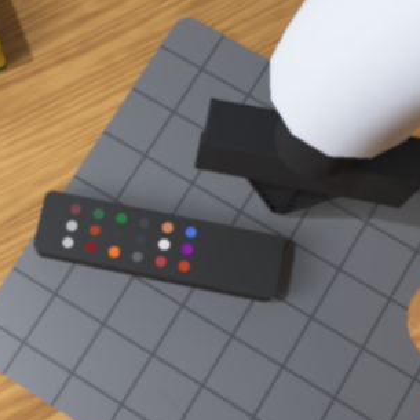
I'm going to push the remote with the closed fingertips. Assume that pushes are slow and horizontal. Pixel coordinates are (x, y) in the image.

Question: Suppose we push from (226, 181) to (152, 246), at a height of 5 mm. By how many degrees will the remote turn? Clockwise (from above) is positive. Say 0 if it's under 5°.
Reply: 0
